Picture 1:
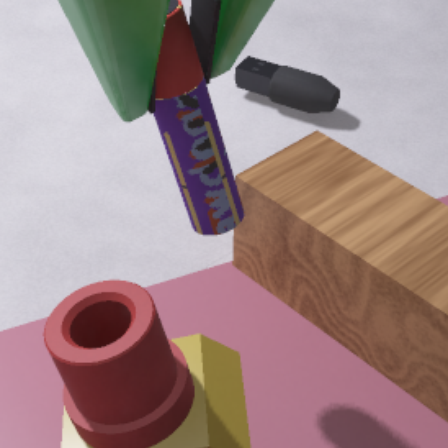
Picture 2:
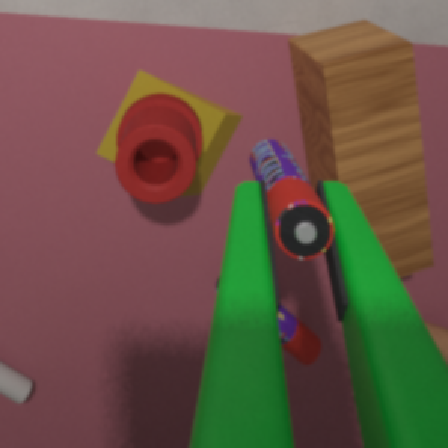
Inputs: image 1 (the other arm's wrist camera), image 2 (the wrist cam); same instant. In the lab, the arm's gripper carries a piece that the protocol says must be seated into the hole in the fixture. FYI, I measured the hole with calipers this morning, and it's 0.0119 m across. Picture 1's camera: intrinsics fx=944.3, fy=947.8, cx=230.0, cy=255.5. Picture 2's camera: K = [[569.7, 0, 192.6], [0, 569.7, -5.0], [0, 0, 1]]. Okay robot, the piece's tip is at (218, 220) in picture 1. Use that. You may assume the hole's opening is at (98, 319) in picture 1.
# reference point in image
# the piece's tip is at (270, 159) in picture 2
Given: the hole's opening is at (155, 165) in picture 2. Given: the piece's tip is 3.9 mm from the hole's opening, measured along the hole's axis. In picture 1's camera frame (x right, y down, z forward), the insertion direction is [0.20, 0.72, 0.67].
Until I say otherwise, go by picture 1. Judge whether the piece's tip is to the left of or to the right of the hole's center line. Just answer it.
right
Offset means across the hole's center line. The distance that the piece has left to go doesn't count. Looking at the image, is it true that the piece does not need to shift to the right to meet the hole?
Yes
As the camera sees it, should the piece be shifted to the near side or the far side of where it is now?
the near side
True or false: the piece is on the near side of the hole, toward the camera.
False
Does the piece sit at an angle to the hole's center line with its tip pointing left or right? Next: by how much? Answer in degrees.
1° right
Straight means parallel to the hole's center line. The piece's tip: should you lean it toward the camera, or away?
away
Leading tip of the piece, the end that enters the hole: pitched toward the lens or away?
Toward the lens
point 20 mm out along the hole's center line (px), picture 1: (64, 240)
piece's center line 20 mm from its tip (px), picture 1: (190, 132)
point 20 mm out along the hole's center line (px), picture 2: (149, 199)
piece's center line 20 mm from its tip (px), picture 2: (282, 185)
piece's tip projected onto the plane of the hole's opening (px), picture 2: (268, 153)
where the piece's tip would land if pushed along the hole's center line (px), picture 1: (222, 235)
